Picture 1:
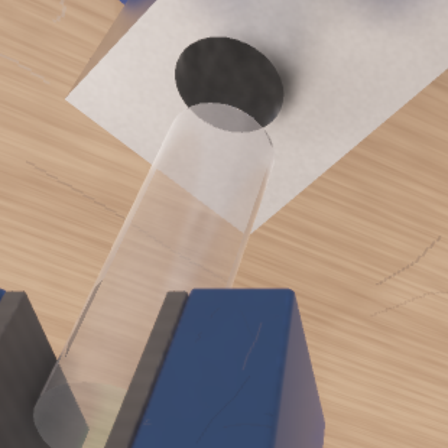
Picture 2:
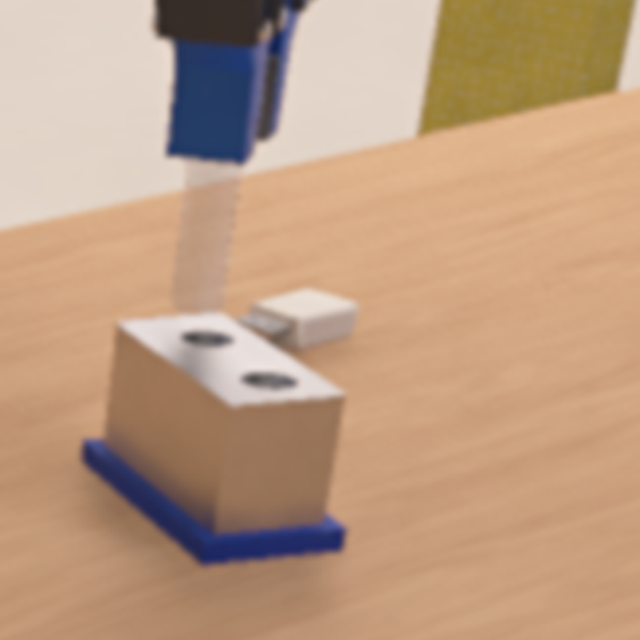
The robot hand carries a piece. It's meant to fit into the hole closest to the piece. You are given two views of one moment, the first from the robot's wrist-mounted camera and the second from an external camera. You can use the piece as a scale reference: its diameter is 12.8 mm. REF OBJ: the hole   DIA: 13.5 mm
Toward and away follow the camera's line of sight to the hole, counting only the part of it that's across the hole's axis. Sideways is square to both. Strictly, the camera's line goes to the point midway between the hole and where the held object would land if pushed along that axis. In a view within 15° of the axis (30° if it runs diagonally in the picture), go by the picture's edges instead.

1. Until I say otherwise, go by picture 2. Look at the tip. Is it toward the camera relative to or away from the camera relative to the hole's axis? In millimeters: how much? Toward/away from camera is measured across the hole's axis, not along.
1 mm away

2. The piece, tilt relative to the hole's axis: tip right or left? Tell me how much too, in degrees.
0°

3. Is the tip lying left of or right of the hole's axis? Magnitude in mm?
4 mm left

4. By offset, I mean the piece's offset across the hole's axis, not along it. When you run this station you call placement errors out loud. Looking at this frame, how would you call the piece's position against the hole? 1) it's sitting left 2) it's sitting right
1

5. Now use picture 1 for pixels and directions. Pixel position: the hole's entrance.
[229, 86]

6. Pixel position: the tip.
[224, 144]

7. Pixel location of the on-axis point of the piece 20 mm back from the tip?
[183, 243]

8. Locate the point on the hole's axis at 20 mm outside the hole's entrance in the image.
[190, 176]

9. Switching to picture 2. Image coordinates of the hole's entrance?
[207, 338]

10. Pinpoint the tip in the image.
[195, 307]

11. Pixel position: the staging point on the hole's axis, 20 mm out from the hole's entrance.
[217, 259]

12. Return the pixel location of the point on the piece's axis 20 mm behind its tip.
[206, 227]

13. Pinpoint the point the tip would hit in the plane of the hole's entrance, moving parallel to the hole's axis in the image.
[191, 336]

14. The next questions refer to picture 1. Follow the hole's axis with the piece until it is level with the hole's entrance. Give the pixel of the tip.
[237, 112]

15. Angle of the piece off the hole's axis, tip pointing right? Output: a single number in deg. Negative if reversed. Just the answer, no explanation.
0

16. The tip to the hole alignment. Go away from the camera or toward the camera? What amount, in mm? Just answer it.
3 mm toward

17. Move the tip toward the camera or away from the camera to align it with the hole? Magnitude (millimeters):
3 mm toward

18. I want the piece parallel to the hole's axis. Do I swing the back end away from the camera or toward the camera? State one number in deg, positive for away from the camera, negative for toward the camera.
0

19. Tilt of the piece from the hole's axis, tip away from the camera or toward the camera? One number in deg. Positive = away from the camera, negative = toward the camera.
0
